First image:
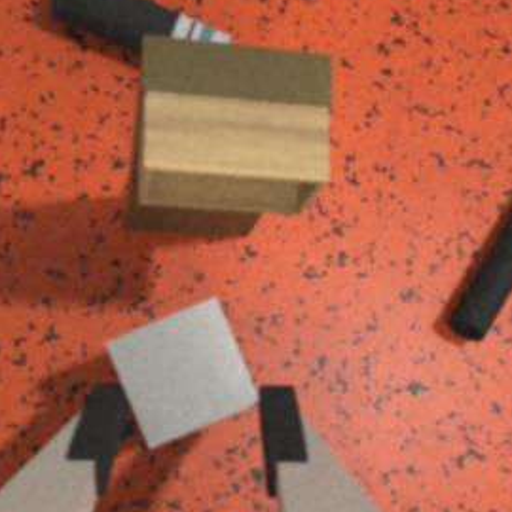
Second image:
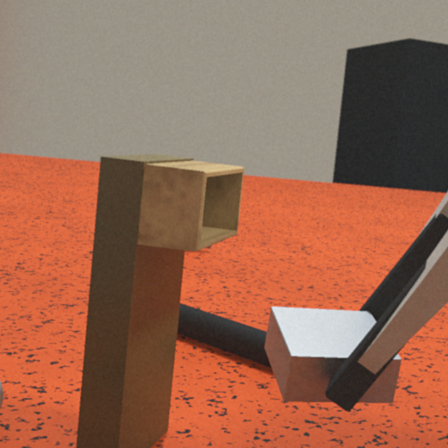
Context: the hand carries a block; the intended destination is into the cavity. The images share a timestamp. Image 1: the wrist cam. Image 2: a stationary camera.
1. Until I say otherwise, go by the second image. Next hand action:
Swing the block's rear end 4° down in the image and 24° toward the camera, pivoting on its leading end. Roll it 10° clockwise, as seen from its rear end. Move the block 33.8 mm up in the image and 3.7 mm away from the camera. Then push it straight in.
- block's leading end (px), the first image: [161, 322]
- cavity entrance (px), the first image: [229, 193]
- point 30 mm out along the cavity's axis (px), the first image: [227, 342]
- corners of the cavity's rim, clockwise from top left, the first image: [151, 170], [319, 183], [296, 213], [145, 203]
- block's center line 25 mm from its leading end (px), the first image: [202, 418]
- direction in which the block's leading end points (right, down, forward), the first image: [-0.39, -0.92, 0.00]
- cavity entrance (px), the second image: [222, 206]
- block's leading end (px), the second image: [276, 351]
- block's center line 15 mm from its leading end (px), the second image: [336, 353]
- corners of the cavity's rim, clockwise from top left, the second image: [206, 177], [242, 172], [236, 230], [200, 245]
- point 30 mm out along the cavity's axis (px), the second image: [339, 220]
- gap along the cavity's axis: 19.5 mm
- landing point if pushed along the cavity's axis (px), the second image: [198, 340]
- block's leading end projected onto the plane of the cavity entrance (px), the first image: [163, 242]
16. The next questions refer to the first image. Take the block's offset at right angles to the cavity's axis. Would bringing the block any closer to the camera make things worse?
No
